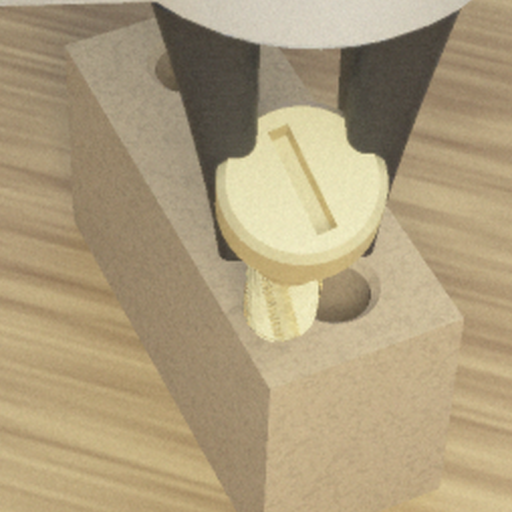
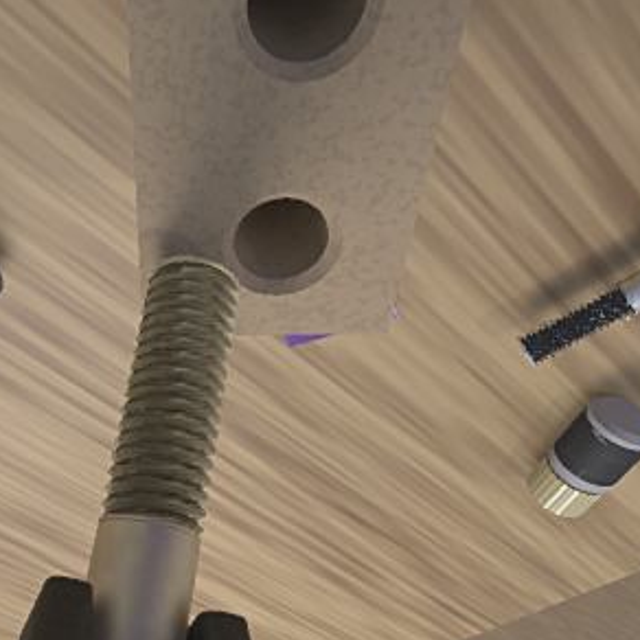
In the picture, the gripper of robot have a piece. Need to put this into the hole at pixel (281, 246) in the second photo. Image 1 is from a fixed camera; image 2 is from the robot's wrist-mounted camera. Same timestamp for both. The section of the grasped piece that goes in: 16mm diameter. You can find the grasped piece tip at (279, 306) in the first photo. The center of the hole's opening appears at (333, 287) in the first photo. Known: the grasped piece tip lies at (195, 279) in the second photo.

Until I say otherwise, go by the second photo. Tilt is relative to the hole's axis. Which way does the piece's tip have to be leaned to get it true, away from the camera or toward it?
Away

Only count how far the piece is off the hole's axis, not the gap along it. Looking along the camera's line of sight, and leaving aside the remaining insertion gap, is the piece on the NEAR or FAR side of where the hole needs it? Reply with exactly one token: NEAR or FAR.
FAR

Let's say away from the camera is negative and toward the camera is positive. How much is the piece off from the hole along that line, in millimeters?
-1 mm

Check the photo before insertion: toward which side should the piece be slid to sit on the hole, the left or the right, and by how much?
The right, 15 mm

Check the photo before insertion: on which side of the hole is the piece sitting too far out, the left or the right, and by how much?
The left, 15 mm
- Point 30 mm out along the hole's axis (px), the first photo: (341, 193)
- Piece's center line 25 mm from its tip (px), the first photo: (285, 274)
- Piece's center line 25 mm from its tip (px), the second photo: (171, 412)
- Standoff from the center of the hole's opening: 0.005 m
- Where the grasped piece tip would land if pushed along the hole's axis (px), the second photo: (194, 264)
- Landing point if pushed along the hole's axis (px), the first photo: (278, 320)

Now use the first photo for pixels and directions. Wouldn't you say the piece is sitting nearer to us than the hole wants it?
Yes

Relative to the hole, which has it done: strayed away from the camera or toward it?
toward
